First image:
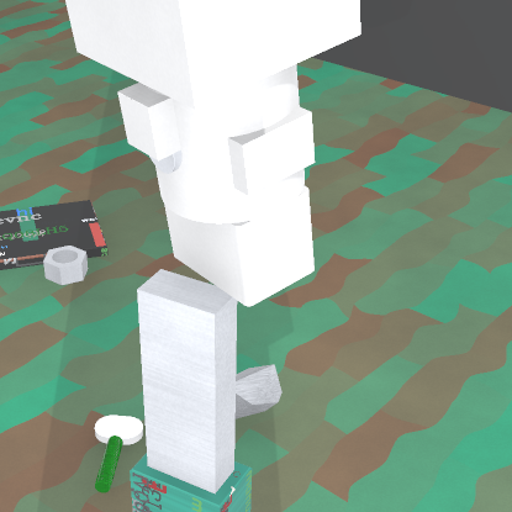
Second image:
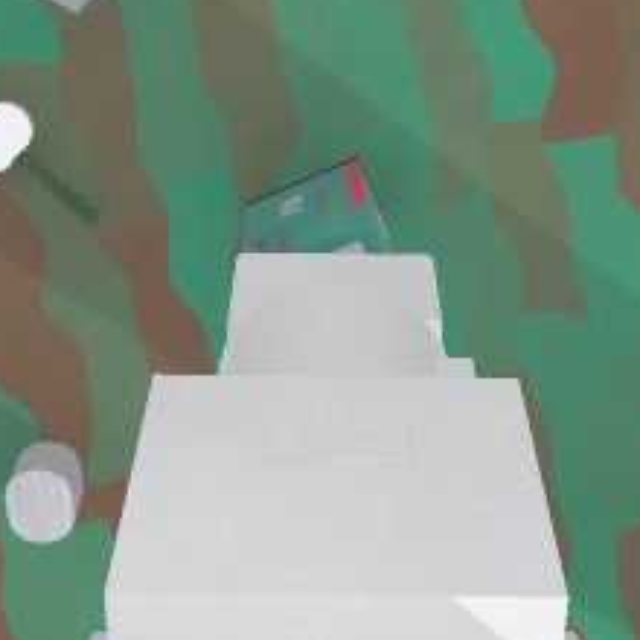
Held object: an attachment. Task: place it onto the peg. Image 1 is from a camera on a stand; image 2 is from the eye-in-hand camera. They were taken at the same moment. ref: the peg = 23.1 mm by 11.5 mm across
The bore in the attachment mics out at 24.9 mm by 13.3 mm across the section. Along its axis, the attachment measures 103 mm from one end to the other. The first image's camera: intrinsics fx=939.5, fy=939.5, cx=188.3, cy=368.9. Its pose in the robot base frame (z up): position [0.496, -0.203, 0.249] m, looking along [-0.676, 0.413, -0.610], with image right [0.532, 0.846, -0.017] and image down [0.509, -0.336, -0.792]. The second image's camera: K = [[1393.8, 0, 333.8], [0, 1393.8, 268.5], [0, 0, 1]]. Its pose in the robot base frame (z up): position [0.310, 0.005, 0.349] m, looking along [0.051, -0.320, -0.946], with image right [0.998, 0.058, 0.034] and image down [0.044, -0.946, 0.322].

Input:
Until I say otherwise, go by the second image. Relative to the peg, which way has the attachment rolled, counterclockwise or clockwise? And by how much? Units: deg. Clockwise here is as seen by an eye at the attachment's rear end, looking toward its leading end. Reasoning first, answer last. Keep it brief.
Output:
Across its leading end, its midline runs from (237, 309) to (430, 311)
Matched to the peg, that would run from (246, 343) to (424, 276)
So it's rolled about 24° clockwise
=> clockwise, 24°
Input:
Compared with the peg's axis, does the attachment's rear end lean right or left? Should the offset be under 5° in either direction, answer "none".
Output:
none
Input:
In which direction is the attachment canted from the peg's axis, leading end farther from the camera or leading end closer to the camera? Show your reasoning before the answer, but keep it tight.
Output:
If it were straight, the attachment would be seen about 21° from end-on
It's seen about 28° from end-on
Its rear end leans 28 - 21 = 7° farther from the camera, so its leading end points closer to the camera
=> closer
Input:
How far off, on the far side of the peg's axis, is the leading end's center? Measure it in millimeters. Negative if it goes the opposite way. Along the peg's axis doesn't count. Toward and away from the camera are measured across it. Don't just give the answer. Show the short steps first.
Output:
The second image: leading end at (334, 310), peg at (331, 397)
The first image: leading end at (242, 263), peg at (187, 290)
Let g be the gap along the axis, d the offset away from the second image's camera, and s the offset to the right in the second image
s ≈ 1.8 mm
In the second image it looks -15.2 mm out along the axis: 0.41 g + 0.91 d - 0.01 s = -15.2
In the first image it looks 7.0 mm out along the axis: 0.84 g - 0.34 d - 0.42 s = 7.0
Solving: g = 2.1 mm, d = -17.6 mm
=> -17.6
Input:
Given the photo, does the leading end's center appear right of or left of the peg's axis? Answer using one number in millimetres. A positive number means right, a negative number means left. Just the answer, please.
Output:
1.8
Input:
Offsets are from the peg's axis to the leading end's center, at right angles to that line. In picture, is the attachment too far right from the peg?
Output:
Yes
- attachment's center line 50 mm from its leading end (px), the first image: (218, 82)
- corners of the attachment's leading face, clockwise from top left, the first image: (171, 256), (236, 222), (317, 270), (248, 309)
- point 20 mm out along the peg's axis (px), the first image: (185, 221)
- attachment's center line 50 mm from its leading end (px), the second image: (334, 475)
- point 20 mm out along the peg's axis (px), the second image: (335, 446)
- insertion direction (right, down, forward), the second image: [-0.03, -0.32, 0.95]
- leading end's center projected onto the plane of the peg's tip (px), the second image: (333, 306)
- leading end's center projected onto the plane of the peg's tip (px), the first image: (242, 269)
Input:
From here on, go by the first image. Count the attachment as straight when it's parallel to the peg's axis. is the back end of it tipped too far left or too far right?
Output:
left
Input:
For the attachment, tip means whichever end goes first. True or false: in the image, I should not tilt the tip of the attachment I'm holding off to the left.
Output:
False
